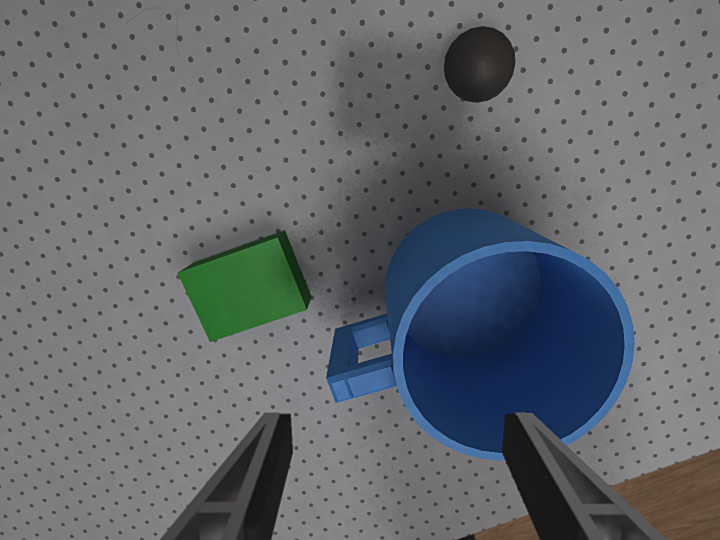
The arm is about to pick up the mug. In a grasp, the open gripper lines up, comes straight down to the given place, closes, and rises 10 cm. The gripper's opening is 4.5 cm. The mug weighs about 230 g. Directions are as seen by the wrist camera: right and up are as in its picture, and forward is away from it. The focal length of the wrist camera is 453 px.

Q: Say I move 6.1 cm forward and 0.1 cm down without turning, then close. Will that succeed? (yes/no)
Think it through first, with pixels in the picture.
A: Open fingertips: [318, 372] and [447, 372]
Their height above the table: 9.2 cm
Way in: clear.
Between the pads: nothing. They close 0.7 cm short of it.
Answer: no
